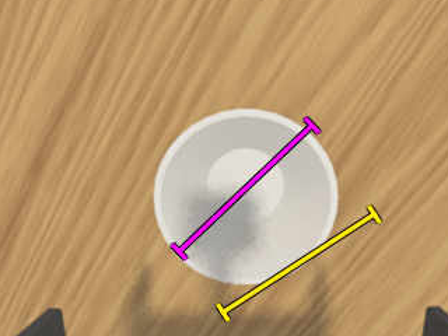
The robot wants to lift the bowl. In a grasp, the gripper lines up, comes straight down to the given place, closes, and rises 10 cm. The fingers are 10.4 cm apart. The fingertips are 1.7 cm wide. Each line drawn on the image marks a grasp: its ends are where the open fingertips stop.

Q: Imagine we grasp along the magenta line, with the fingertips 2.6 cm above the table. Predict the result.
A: It's held firmly, and lifts cleanly.
